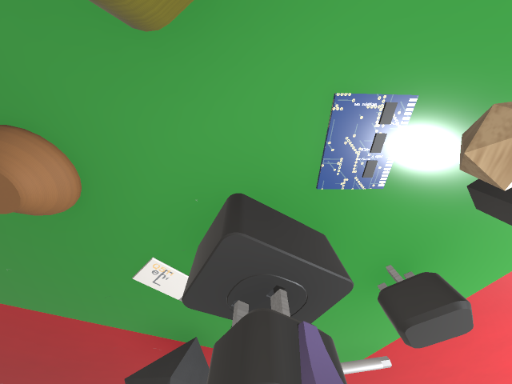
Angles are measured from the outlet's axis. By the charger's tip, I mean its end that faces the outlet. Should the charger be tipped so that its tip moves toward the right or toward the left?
Its tip should move toward the left.

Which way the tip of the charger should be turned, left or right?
It should be turned to the left.

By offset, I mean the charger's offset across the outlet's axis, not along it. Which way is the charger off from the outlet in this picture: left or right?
right
